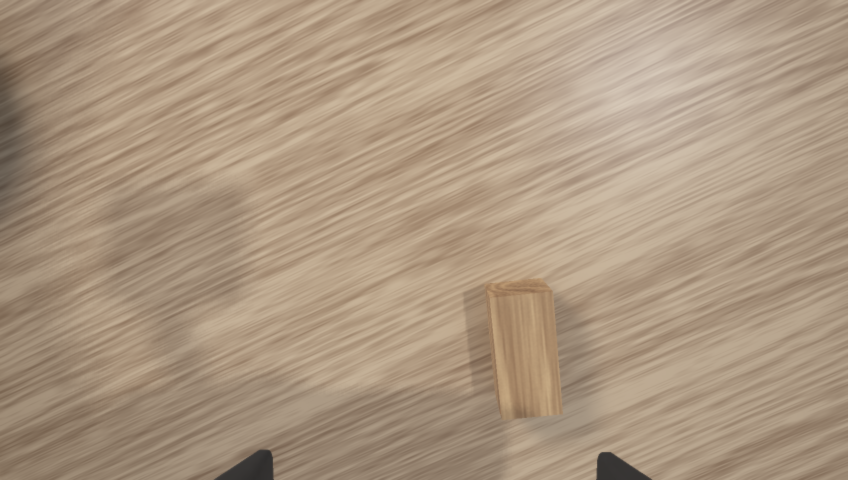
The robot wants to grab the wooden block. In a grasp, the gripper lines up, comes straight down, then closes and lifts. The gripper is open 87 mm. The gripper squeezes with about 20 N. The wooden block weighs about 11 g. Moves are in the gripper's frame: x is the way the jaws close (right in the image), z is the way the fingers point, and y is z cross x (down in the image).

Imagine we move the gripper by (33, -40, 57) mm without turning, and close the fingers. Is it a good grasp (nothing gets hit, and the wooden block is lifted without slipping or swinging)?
Yes

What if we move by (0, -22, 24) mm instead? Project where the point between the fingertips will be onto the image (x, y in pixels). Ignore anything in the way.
(434, 367)
